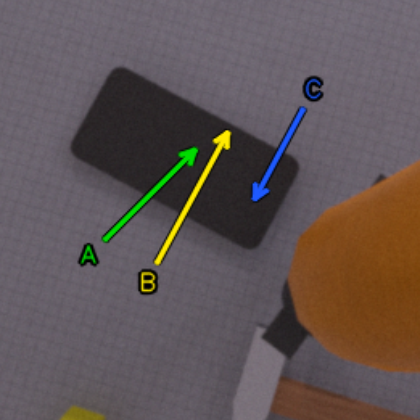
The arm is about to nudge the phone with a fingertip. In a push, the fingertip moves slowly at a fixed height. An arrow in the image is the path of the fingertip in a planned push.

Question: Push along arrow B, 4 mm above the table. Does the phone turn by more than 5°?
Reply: Yes.
